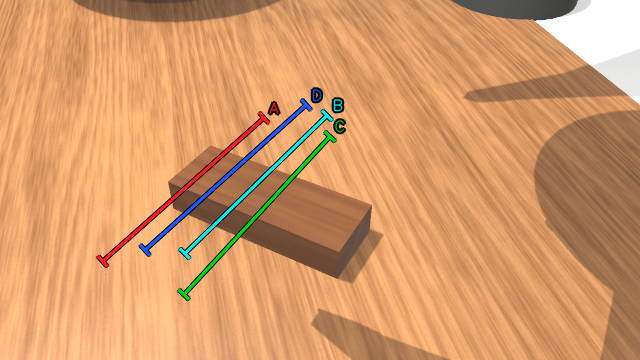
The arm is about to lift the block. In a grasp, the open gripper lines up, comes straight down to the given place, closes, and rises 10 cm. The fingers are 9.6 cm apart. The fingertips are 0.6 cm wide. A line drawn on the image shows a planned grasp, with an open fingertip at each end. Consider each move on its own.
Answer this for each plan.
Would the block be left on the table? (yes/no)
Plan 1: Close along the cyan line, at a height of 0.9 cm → no
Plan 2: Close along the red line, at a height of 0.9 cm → no
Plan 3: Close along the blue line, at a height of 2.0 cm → yes
